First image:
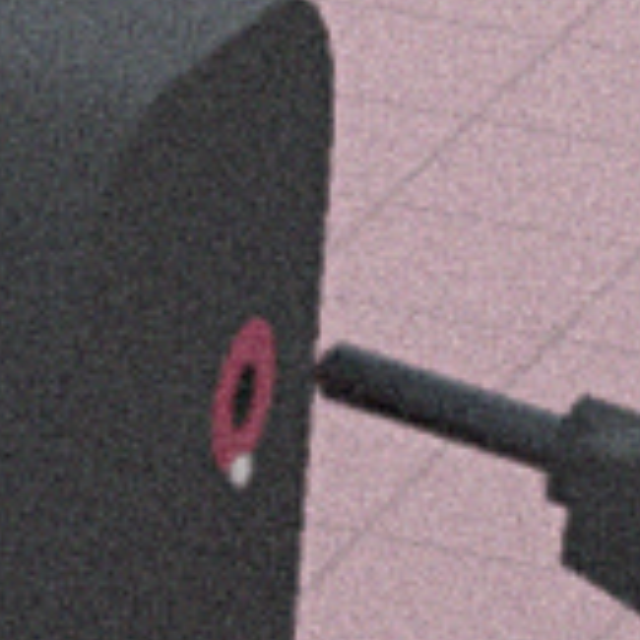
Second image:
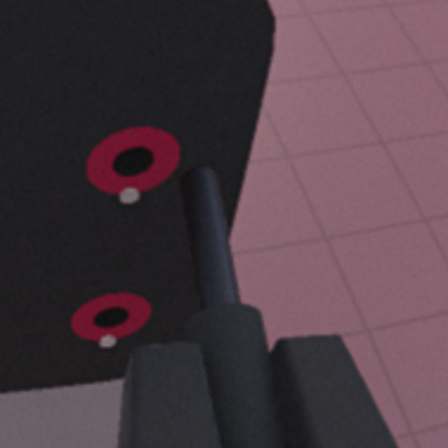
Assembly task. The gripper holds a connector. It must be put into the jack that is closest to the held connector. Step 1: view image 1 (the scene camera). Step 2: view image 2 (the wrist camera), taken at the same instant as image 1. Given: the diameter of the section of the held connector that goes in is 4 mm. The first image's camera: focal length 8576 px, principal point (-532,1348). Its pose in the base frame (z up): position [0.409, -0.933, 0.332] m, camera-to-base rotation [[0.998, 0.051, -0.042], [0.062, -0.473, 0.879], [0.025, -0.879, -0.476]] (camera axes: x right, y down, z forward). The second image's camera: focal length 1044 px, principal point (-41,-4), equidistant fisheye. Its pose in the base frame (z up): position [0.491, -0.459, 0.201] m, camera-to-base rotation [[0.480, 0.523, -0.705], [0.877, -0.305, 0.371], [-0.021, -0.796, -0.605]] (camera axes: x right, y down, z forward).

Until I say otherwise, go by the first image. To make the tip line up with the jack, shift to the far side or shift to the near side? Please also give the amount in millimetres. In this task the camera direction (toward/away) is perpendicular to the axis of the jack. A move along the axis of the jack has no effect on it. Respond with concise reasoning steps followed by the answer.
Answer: The first image: tip at (324,367), jack at (243,395)
The second image: tip at (196,174), jack at (133,161)
Let g be the gap along the axis, d the offset away from the first image's camera, and s the offset downward in the first image
s ≈ -2.8 mm
In the first image it looks 4.8 mm out along the axis: 0.94 g + 0.33 d = 4.8
In the second image it looks 6.0 mm across the axis (right is positive): 0.77 d - 0.64 s = 6.0
Solving: g = 3.2 mm, d = 5.5 mm
Answer: 5.5 mm to the near side

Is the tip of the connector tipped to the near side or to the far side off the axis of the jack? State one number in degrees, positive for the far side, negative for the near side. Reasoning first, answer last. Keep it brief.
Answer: Tip at (324,367)
10 mm back along its center line: (460,412)
If it were straight, that would be at (467,396)
The difference has a component of 2.6 px to the near side
At about 4.72 px/mm, that's 2.6 / 4.72 = 0.6 mm
Its tail end leans asin(0.6 / 10) = 3° that way, so its tip points to the far side
Answer: 3

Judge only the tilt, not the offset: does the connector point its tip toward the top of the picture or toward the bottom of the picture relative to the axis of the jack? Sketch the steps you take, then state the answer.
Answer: Tip at (324,367)
10 mm back along its center line: (460,412)
If it were straight, that would be at (467,396)
The difference has a component of 17.1 px toward the bottom of the picture
At about 15.47 px/mm, that's 17.1 / 15.47 = 1.1 mm
Its tail end leans asin(1.1 / 10) = 6° that way, so its tip points toward the top of the picture
Answer: Up
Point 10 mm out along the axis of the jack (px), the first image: (386,425)
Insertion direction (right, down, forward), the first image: [-0.89, -0.23, 0.39]
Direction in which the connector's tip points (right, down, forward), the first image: [-0.84, -0.34, 0.42]
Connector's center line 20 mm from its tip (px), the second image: (226,342)
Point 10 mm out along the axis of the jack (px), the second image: (154,233)
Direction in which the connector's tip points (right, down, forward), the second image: [0.00, -0.67, 0.74]
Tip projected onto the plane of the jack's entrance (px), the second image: (189,152)
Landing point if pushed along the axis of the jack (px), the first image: (279,358)
